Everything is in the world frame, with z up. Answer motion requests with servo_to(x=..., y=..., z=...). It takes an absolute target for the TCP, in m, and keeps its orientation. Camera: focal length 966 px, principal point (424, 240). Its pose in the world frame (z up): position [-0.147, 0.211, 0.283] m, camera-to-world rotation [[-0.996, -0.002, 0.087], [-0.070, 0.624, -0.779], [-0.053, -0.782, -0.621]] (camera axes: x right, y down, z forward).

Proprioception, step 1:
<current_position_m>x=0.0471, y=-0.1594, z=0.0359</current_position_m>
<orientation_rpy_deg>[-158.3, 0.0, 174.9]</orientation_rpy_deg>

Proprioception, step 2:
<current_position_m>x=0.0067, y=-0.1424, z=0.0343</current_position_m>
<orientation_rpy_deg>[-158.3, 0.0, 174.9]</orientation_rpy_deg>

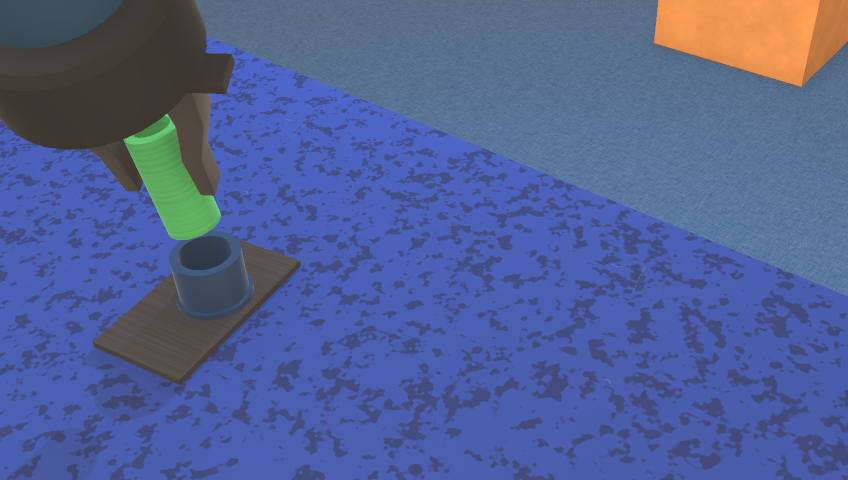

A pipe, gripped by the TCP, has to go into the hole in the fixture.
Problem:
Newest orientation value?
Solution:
[-158.3, 0.0, 174.9]

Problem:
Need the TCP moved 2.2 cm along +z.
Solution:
servo_to(x=0.0067, y=-0.1424, z=0.0563)

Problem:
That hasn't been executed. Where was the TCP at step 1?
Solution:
x=0.0471, y=-0.1594, z=0.0359

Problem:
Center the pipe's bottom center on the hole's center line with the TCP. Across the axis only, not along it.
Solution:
servo_to(x=0.0054, y=-0.1430, z=0.0343)
